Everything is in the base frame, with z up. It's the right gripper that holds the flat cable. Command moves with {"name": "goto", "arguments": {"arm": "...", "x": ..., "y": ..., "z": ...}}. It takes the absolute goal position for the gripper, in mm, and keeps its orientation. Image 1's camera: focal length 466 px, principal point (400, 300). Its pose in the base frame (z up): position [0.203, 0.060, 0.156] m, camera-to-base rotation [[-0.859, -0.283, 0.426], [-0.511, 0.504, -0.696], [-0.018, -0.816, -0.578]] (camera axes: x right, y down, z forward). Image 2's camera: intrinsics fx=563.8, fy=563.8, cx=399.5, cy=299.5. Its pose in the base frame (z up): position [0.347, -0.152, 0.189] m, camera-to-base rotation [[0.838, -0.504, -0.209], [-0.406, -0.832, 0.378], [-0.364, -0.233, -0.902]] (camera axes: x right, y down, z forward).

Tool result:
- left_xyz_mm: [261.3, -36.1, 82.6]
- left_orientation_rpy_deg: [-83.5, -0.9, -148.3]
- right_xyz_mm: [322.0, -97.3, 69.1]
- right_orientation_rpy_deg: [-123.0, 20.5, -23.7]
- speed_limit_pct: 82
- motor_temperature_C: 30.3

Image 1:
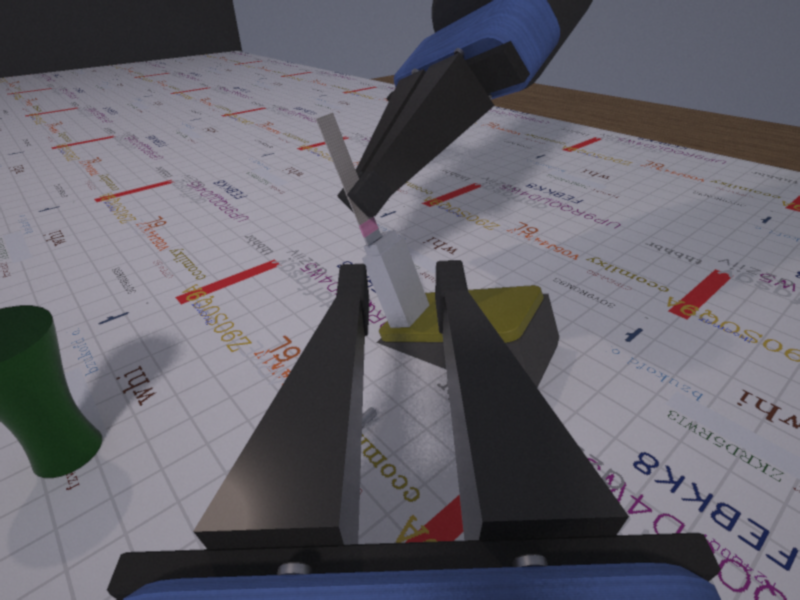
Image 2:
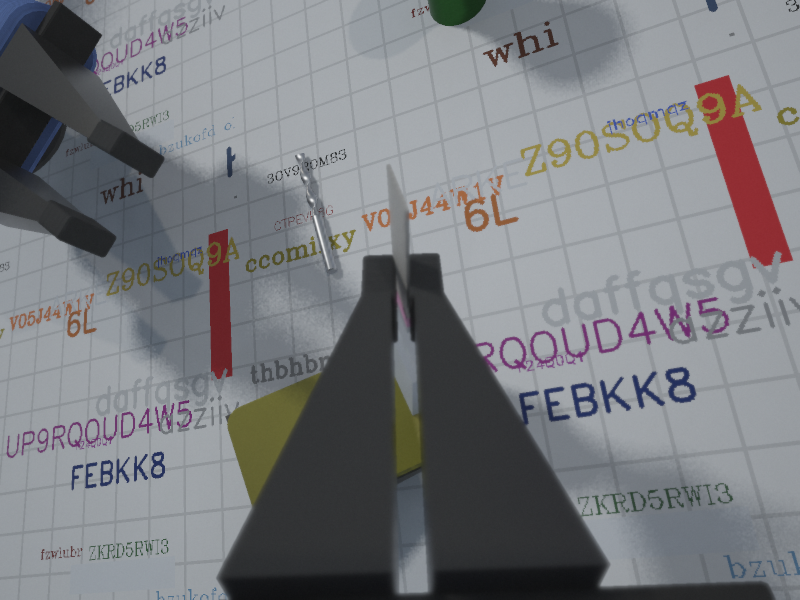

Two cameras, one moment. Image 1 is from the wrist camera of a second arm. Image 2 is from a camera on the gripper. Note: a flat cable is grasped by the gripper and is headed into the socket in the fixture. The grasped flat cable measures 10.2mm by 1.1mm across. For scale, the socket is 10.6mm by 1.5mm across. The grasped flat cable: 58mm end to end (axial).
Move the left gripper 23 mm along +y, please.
{"name": "goto", "arguments": {"arm": "left", "x": 261.3, "y": -13.1, "z": 82.6}}
